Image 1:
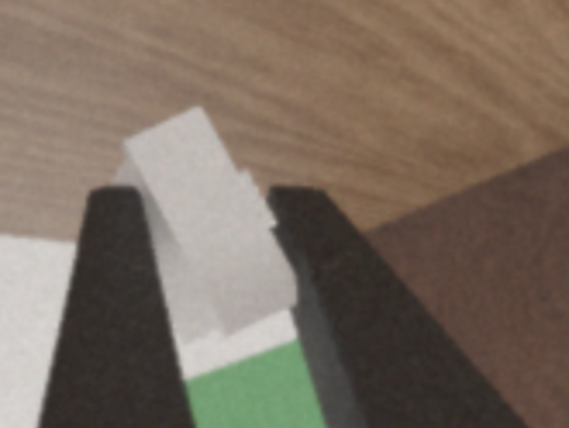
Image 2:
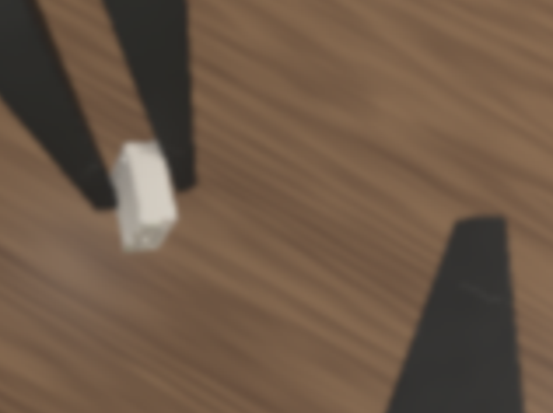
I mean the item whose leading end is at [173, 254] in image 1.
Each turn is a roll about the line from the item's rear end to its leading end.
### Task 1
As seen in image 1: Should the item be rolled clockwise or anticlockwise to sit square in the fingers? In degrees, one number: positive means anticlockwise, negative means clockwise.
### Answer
-25
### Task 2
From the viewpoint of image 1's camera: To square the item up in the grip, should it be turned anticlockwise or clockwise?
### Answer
Clockwise
